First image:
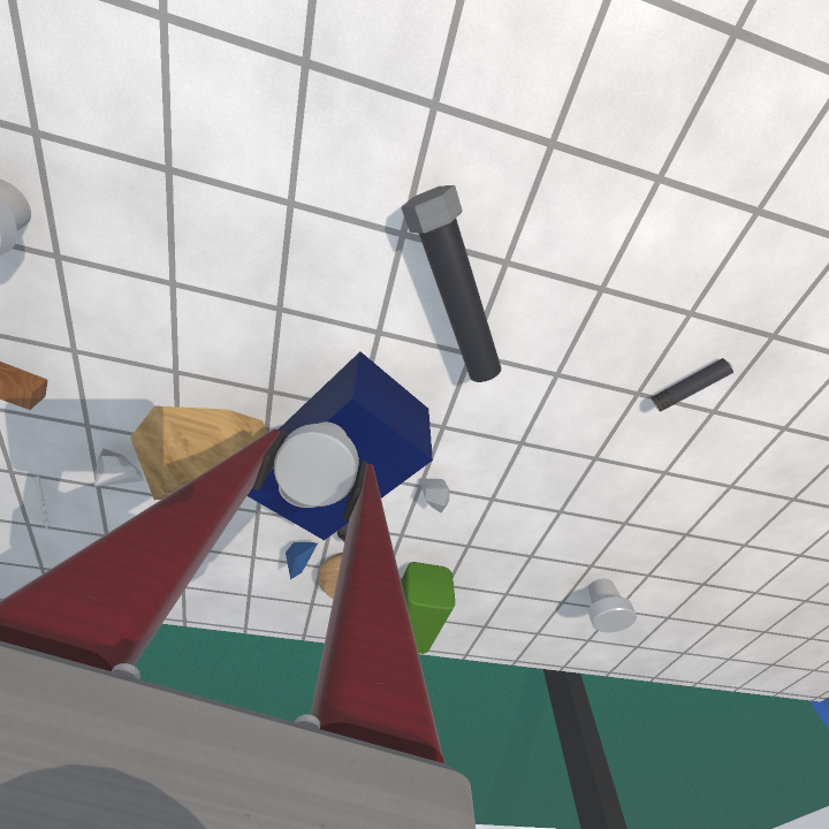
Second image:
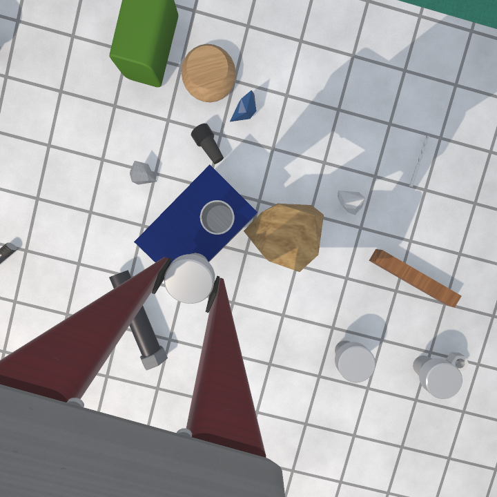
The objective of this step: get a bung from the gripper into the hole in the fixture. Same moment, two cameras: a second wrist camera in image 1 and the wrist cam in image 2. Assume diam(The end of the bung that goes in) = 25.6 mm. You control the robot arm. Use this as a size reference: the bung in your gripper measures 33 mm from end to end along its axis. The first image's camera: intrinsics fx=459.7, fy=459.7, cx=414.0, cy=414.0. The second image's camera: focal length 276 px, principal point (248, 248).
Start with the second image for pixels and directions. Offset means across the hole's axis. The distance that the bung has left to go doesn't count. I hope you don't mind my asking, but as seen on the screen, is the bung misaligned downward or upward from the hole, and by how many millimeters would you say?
Downward, 39.9 mm
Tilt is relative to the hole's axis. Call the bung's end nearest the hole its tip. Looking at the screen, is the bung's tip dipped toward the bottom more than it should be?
No
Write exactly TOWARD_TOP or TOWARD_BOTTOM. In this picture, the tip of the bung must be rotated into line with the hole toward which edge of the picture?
TOWARD_BOTTOM
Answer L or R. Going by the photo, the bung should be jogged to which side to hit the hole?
R
